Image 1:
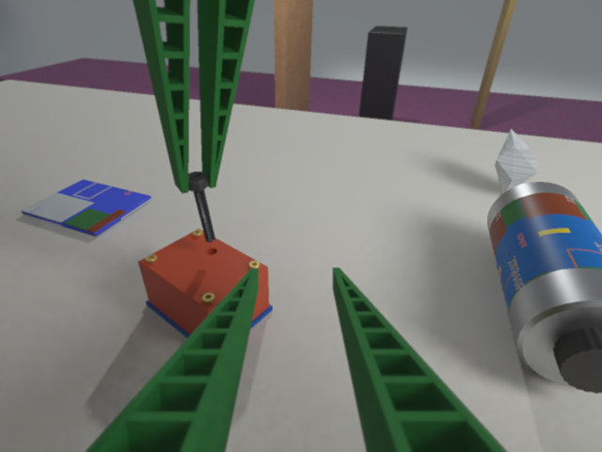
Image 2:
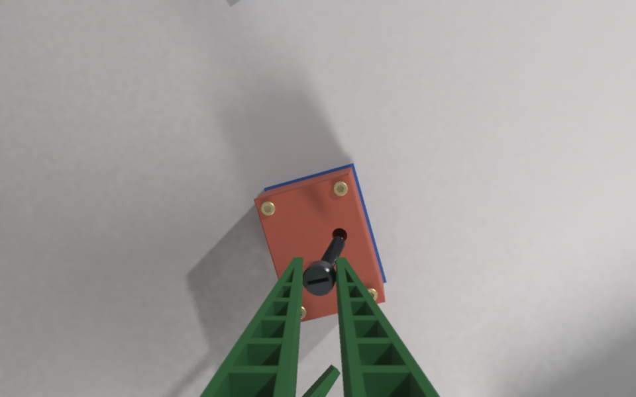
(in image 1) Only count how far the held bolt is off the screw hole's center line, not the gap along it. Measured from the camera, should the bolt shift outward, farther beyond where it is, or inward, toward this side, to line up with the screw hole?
Outward
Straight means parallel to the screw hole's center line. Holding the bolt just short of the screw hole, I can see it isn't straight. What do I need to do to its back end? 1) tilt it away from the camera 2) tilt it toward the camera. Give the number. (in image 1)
1
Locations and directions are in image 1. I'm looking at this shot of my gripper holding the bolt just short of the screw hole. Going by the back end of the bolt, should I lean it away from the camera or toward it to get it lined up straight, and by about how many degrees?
Away from the camera, 6°
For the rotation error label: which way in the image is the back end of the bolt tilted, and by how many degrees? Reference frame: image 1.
Left, 4°
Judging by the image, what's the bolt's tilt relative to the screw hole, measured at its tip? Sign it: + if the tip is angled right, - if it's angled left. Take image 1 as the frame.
4°
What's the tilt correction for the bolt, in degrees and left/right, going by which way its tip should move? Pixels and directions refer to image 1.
4° left
